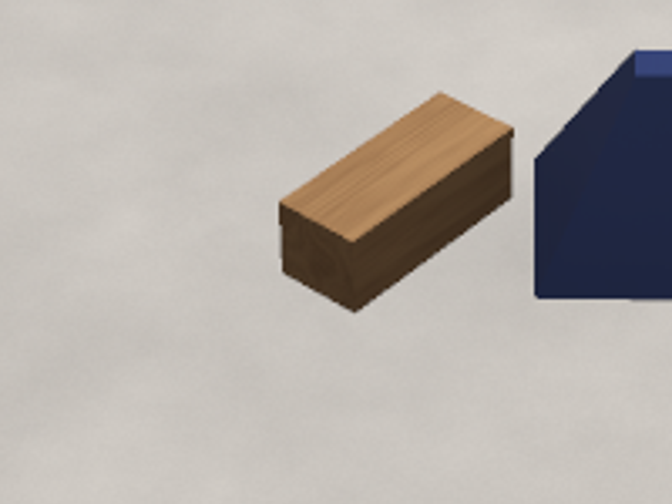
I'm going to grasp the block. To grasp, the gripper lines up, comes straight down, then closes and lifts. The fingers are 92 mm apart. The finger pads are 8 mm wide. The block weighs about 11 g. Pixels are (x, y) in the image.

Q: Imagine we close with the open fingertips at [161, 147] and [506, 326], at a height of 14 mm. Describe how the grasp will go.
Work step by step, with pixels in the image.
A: Way in: clear.
The fingers overlap it by 5 mm from their tips.
Width at the pads: 19 mm
Once gripped, the pads press on it head-on.
Weight: about 11 g
Center of mass: [398, 199], 23 mm horizontally from the middle of where it's gripped
The pads can hold that.
Answer: It's held firmly, and lifts cleanly.
